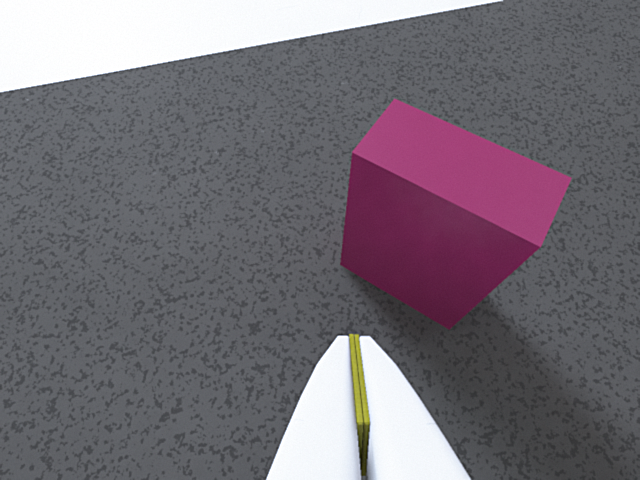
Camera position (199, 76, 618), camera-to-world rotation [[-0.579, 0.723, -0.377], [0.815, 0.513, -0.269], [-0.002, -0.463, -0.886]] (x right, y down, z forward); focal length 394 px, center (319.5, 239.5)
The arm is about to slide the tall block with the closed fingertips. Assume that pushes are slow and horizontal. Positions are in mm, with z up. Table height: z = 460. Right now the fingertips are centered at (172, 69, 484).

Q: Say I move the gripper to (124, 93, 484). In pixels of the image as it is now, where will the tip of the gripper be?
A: (481, 284)

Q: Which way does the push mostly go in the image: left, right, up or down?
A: right

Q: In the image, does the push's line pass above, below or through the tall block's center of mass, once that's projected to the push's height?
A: Below it

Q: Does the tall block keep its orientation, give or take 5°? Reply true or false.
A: false

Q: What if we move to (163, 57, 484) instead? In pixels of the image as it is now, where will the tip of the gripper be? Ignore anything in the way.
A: (337, 315)

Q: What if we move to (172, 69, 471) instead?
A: (350, 363)

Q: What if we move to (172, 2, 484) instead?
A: (203, 250)

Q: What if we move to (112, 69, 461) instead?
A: (423, 253)

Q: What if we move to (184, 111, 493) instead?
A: (458, 478)
